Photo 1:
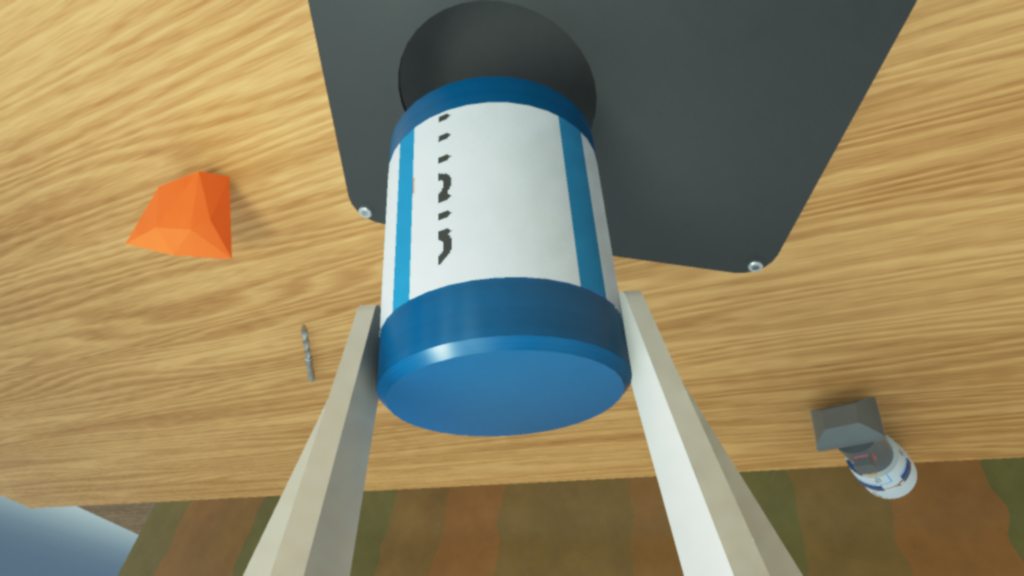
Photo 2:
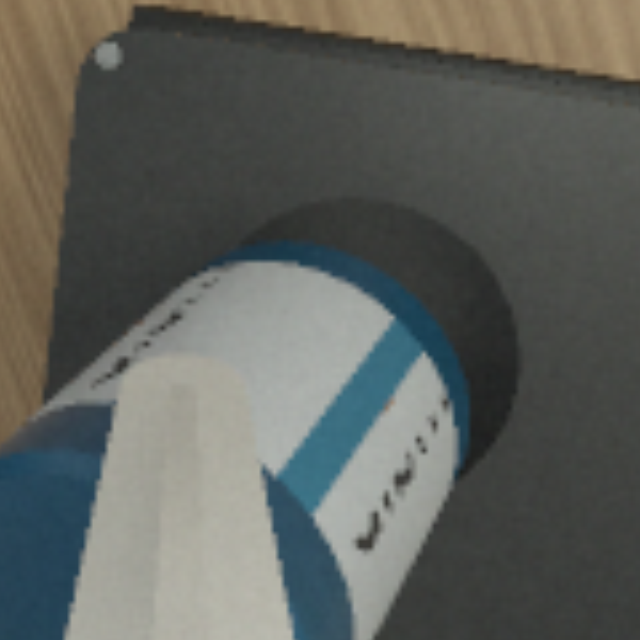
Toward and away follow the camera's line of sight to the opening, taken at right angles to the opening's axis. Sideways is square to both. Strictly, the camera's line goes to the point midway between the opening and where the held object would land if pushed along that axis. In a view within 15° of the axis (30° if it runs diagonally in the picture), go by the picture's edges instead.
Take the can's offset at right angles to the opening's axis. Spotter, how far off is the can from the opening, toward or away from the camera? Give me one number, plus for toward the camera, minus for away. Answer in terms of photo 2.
-3 mm

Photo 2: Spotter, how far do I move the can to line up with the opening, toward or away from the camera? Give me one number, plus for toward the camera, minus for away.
+3 mm

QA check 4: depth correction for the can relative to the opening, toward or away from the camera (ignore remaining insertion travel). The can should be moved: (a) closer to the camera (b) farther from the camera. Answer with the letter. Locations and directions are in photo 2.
a

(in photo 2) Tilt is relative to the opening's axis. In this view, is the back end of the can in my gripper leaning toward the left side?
Yes

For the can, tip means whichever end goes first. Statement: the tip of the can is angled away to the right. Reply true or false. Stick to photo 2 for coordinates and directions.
true

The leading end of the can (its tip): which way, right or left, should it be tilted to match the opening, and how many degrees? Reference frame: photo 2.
Left, 5°

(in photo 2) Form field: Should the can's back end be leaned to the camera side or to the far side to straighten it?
The back end should be leaned 14° to the camera side.

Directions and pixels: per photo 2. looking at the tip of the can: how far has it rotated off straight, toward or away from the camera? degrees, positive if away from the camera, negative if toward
-14°

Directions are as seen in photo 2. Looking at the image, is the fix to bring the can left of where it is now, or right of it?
The fix is to bring it right.

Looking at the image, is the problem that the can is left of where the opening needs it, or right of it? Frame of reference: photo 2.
It's left of it.
